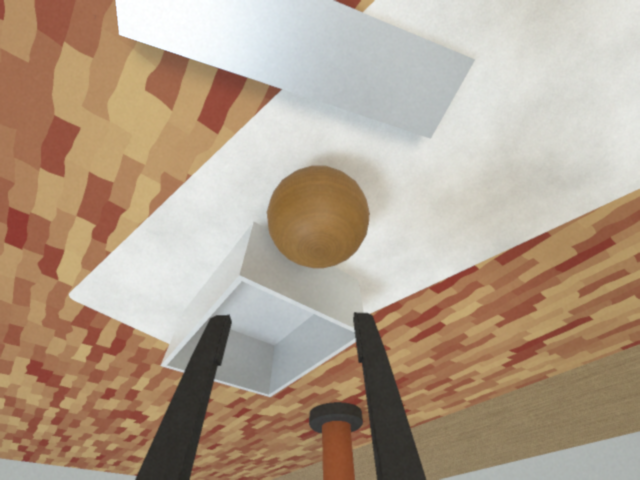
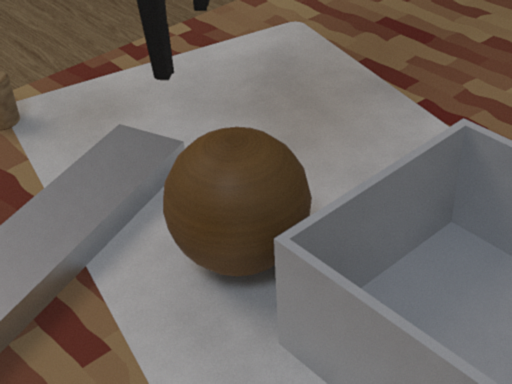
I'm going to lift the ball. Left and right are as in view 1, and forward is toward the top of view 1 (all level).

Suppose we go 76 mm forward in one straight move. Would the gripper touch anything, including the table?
No.
